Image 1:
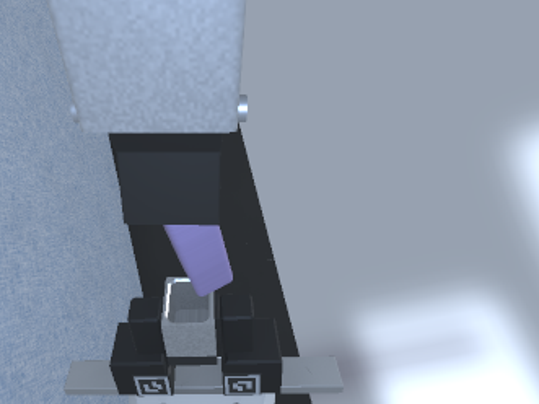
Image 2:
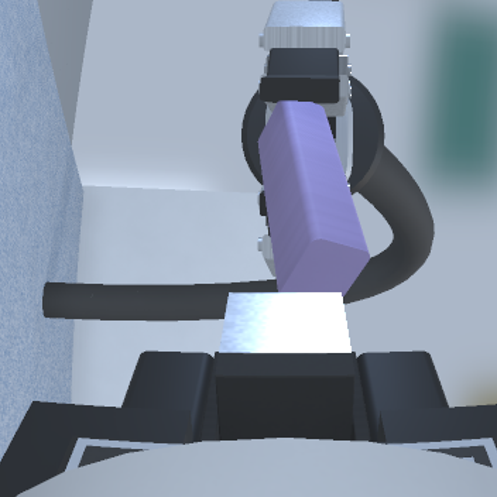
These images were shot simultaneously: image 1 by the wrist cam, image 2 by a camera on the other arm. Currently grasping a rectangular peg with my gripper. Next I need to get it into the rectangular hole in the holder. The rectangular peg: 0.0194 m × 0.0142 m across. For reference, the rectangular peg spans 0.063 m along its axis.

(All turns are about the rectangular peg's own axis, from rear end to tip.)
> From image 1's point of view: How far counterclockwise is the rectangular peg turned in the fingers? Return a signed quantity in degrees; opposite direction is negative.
+21

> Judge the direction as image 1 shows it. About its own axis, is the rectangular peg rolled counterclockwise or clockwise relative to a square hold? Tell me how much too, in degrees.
21 degrees counterclockwise

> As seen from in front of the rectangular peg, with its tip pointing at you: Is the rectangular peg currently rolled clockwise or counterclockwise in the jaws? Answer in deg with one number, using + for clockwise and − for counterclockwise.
+21

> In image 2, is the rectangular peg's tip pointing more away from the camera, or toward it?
toward
